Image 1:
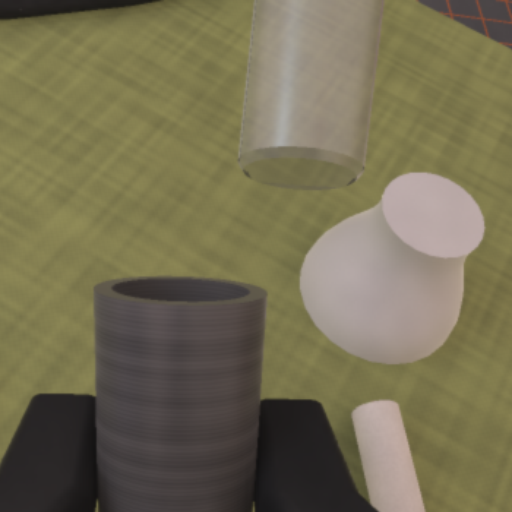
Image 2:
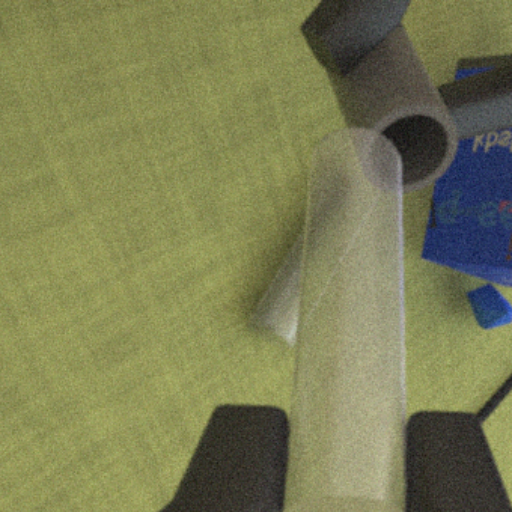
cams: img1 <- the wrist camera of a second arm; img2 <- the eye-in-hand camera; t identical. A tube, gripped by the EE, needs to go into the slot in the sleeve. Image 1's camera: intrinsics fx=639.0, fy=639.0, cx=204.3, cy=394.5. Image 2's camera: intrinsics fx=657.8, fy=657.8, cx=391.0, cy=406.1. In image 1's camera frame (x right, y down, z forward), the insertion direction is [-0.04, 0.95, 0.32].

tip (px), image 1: [299, 175]
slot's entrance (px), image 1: [180, 288]
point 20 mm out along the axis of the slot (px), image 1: [185, 104]
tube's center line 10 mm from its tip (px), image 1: [308, 93]
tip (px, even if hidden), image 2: [356, 163]
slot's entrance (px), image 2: [409, 151]
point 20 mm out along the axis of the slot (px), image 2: [439, 218]
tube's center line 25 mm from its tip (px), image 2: [352, 270]
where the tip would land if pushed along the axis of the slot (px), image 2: [339, 118]
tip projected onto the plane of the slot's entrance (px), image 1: [290, 281]
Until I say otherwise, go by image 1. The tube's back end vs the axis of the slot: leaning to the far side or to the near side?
far side
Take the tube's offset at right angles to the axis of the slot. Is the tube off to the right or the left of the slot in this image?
The right
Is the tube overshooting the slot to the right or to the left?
right
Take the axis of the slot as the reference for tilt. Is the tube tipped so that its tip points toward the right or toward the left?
Its tip points toward the left.
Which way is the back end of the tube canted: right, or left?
It's canted right.
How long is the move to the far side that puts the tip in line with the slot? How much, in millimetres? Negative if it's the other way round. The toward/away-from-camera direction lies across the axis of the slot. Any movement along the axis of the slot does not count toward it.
-10
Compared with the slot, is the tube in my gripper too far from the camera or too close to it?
It's too far from the camera.
